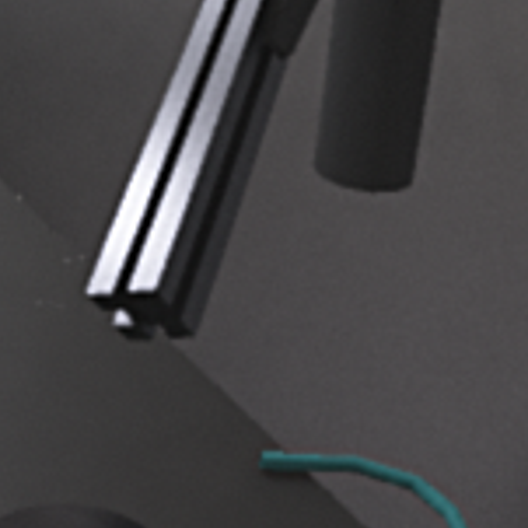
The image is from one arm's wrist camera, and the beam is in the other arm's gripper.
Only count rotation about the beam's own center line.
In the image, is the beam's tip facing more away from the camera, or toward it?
toward
